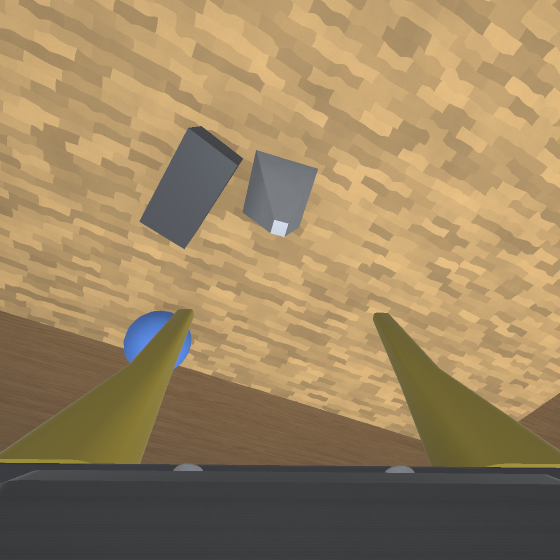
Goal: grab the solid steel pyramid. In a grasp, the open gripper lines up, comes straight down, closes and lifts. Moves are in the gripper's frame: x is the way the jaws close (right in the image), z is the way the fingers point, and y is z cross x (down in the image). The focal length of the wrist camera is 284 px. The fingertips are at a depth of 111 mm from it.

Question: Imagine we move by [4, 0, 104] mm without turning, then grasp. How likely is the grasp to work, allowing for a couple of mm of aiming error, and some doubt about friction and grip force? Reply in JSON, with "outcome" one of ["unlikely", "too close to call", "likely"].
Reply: {"outcome": "too close to call"}

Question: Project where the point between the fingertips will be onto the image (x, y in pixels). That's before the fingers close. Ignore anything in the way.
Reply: [286, 226]

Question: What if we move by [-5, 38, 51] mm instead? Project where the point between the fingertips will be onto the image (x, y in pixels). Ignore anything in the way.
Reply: [272, 313]

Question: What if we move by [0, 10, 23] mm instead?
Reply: [282, 302]

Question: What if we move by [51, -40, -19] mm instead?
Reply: [481, 240]
